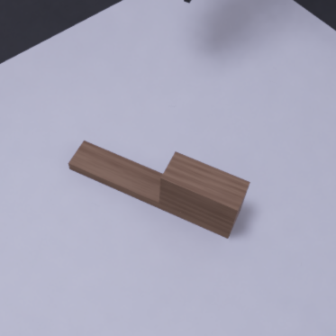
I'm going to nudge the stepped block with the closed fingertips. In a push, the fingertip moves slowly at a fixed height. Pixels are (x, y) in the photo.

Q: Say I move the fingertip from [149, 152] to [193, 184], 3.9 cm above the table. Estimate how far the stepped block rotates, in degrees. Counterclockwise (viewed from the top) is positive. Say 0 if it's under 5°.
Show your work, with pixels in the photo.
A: In the photo, it goes mostly right.
The center of mass is at [183, 190]. Projected to the push's height, it's at [185, 178].
The push's line passes through the center of mass.
Pushing right, through the center of mass, slides it with almost no turn.
Answer: 0
